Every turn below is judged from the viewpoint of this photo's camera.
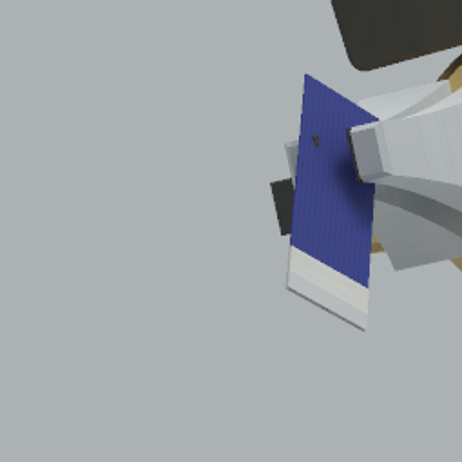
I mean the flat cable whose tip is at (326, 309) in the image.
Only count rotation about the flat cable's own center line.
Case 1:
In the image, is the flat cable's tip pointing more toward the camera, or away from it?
Toward

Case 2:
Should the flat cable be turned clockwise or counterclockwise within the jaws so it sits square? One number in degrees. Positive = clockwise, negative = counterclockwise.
+28

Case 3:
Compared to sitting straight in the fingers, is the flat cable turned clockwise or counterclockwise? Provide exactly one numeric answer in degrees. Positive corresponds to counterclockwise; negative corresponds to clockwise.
+28
